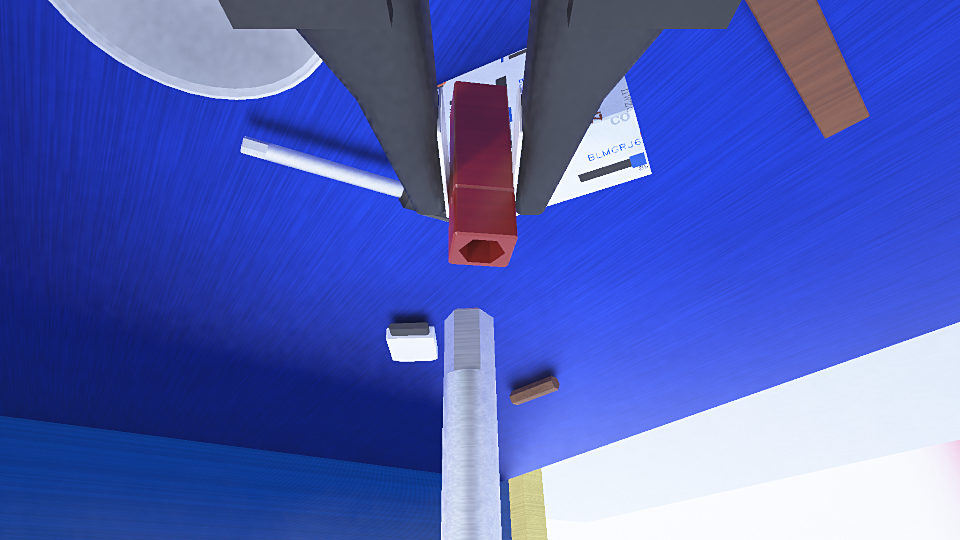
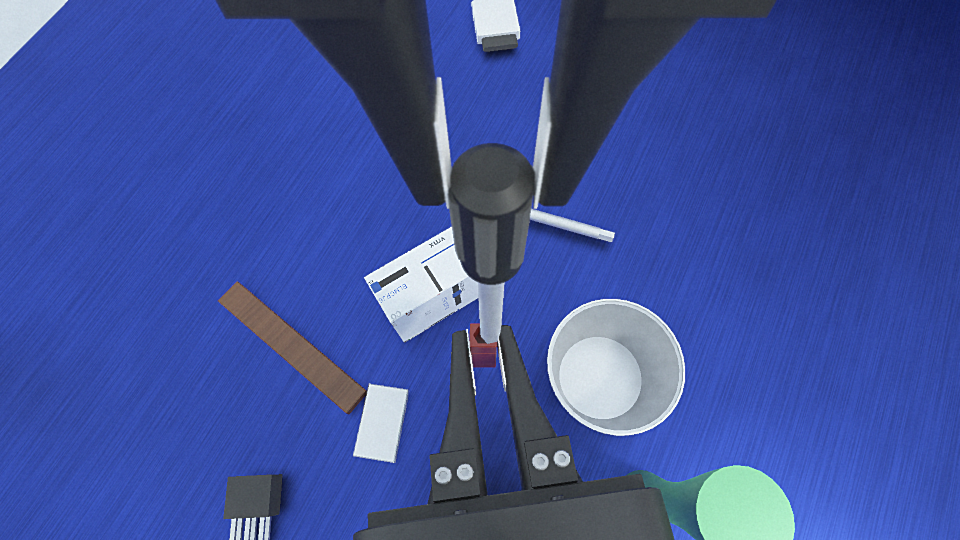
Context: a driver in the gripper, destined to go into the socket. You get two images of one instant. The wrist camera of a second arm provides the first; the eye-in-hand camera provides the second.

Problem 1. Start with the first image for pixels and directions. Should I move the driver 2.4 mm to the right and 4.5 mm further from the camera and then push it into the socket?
No. Twist the driver 13° clockwise, as seen from its back end. Then make that move, and push it straight in.
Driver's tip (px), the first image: (468, 316)
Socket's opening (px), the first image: (482, 251)
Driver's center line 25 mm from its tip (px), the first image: (470, 489)
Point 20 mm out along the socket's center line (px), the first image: (484, 358)
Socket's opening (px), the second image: (483, 335)
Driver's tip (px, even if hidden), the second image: (490, 334)
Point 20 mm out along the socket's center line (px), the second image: (482, 320)
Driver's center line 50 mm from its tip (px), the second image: (490, 288)
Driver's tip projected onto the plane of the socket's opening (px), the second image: (490, 344)
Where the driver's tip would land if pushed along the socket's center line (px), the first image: (468, 237)
